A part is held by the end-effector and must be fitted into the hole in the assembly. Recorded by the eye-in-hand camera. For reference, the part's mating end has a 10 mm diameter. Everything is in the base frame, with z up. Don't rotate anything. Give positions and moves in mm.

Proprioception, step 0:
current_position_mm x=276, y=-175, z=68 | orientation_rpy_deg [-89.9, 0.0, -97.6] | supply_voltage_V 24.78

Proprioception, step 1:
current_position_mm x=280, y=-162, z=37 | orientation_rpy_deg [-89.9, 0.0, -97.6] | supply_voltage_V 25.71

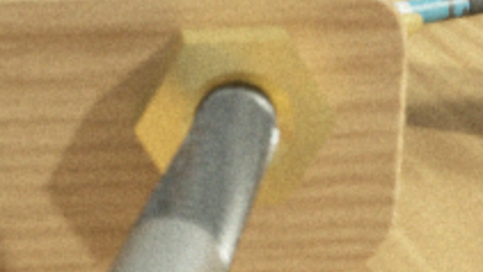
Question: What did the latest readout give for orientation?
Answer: [-89.9, 0.0, -97.6]
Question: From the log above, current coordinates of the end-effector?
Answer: x=280, y=-162, z=37
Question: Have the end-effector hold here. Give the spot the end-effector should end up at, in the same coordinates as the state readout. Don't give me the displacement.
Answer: x=280, y=-162, z=37
